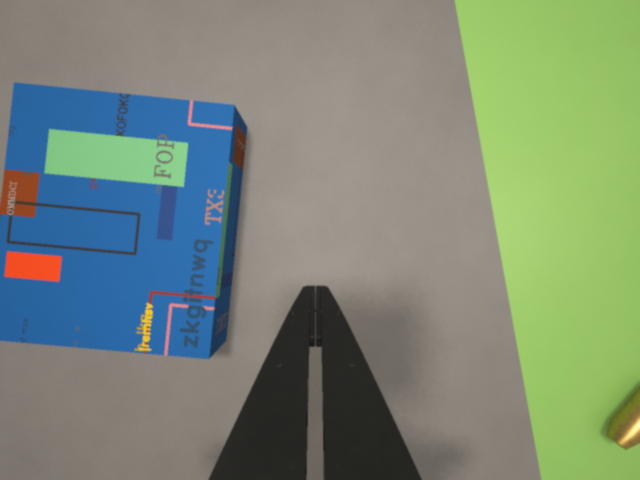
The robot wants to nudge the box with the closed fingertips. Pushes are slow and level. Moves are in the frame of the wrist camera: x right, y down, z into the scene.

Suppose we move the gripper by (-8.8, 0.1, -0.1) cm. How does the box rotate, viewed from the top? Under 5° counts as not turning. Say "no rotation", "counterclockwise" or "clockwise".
clockwise

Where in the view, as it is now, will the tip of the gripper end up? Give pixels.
(106, 293)

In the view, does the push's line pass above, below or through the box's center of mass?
Below it

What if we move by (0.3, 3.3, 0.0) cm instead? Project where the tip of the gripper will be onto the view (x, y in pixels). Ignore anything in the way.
(322, 367)

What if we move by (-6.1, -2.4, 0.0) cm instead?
(173, 234)
